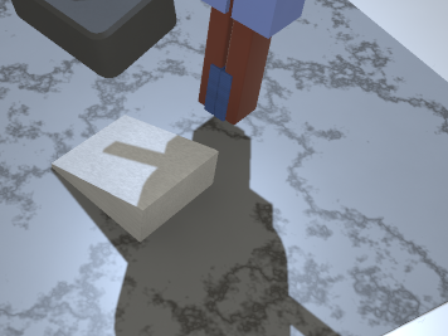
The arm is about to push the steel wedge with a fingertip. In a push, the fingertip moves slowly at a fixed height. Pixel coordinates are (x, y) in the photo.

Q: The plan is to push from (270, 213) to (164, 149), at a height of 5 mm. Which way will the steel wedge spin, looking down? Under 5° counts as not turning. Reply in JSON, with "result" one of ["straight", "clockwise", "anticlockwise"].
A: {"result": "anticlockwise"}
